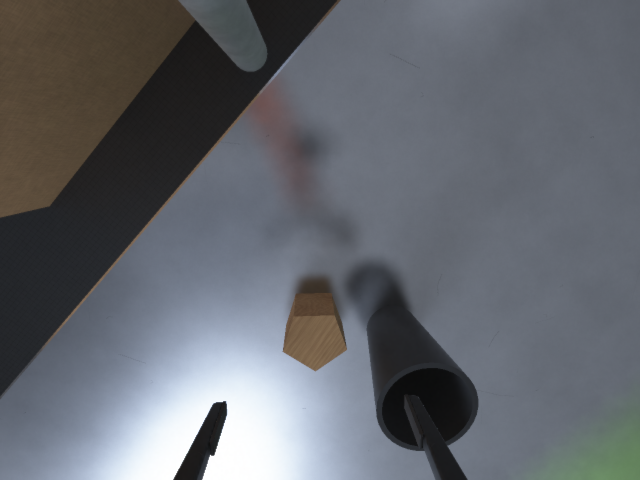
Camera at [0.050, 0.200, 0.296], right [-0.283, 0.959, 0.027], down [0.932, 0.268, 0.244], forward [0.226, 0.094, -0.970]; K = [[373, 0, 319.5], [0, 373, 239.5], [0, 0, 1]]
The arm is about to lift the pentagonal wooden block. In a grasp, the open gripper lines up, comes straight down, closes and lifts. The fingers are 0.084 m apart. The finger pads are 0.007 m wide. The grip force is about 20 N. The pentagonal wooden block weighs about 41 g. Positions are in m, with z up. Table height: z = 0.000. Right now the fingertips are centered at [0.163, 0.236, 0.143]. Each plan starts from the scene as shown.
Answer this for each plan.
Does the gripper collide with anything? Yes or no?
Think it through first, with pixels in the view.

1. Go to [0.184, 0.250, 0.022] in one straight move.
Path of the gripper's tip: [316, 403] to [323, 327]
Height above the table: 0.143 m to 0.022 m
After 0.045 m, a finger hits the cup at [401, 371].
Answer: Yes

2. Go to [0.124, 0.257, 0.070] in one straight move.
Path of the gripper's tip: [316, 403] to [362, 284]
Height above the table: 0.143 m to 0.070 m
Nothing is in the way.
Answer: No

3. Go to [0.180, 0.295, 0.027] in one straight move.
Path of the gripper's tip: [316, 403] to [377, 341]
Height above the table: 0.143 m to 0.027 m
After 0.046 m, a finger hits the cup at [418, 366].
Answer: Yes
